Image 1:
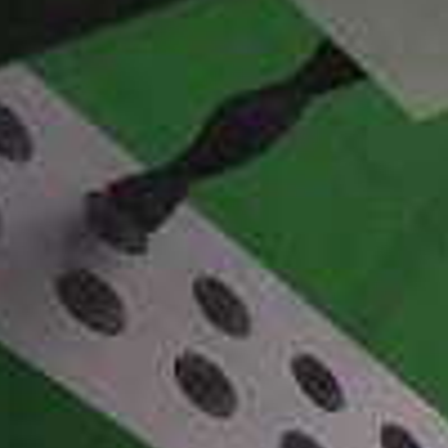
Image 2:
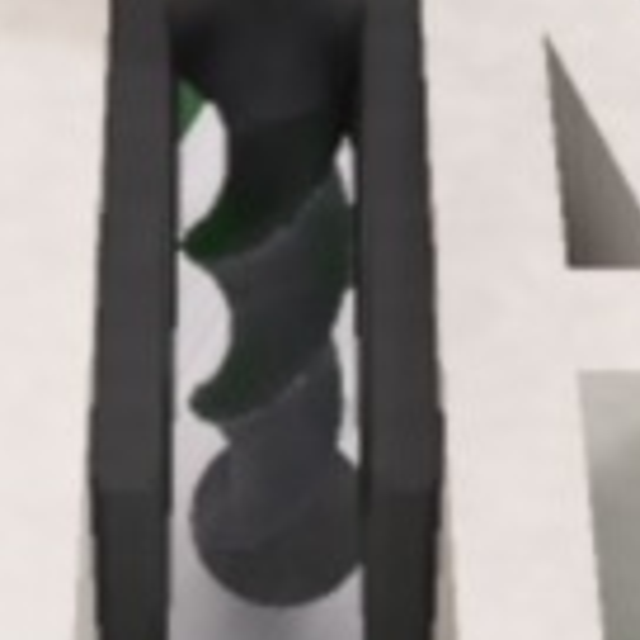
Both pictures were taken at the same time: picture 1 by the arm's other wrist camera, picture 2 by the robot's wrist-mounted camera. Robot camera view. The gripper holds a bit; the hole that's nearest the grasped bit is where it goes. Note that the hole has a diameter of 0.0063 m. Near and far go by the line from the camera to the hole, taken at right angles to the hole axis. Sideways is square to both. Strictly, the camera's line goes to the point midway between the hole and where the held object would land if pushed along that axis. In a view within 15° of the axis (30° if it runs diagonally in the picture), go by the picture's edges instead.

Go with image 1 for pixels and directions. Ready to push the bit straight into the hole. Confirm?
Yes. It's lined up and straight, so slide it straight in.
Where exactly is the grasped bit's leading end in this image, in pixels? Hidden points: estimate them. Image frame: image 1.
(128, 209)
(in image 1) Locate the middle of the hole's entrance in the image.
(116, 222)
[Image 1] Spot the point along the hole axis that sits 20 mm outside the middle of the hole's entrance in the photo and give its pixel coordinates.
(305, 87)
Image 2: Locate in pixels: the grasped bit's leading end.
(265, 499)
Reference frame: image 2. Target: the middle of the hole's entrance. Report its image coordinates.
(281, 517)
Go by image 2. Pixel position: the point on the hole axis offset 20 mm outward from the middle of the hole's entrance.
(284, 292)
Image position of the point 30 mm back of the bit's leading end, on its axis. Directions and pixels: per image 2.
(266, 121)
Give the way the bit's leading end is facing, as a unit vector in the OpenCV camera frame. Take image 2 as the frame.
[0.00, 0.49, 0.87]
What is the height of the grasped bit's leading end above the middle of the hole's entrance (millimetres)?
1.3 mm
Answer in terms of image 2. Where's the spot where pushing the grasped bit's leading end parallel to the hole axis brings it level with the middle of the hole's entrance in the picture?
(265, 512)
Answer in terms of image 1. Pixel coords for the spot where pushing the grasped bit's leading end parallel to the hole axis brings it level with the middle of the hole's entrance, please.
(116, 217)
